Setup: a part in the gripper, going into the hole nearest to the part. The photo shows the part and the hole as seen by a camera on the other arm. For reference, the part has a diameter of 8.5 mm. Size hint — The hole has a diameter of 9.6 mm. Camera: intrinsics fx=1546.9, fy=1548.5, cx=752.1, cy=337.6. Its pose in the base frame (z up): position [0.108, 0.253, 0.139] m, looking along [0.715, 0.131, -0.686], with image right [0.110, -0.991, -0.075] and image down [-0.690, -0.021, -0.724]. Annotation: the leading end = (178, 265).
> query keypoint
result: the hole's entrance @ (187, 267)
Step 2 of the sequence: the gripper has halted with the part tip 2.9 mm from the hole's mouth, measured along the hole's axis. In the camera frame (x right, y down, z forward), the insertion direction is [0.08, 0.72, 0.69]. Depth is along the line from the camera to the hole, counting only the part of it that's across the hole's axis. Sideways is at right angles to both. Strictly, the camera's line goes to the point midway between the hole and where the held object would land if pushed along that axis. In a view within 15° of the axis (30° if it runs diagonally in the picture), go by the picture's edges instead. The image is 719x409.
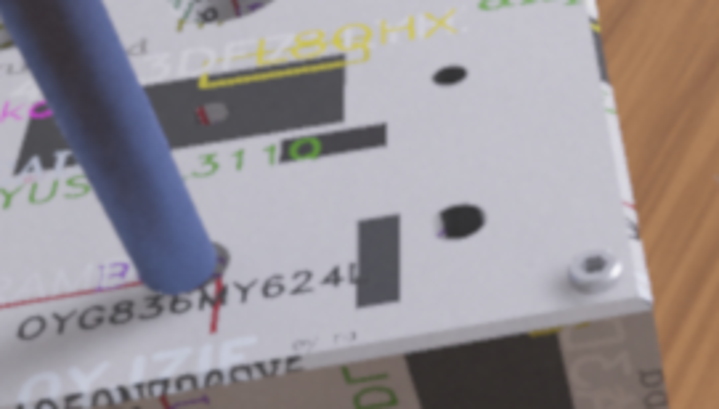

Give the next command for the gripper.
Tilt the part's tail end 15 degrees away from the camera, pivoting on its leading end. Move the part 0.8 mm right and 3.1 mm away from the camera. Then guide it straight in.
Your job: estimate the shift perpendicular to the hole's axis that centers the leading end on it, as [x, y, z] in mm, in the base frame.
[3.0, 1.1, 0.0]
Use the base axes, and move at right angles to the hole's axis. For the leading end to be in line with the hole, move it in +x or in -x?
+x
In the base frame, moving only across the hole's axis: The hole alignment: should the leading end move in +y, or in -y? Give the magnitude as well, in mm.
+y, 1.1 mm
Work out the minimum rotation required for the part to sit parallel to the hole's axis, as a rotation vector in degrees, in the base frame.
[-8, 13, 0]
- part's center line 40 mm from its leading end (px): (51, 6)
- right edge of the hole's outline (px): (229, 251)
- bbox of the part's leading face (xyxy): [143, 238, 213, 293]
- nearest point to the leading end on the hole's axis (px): (179, 247)
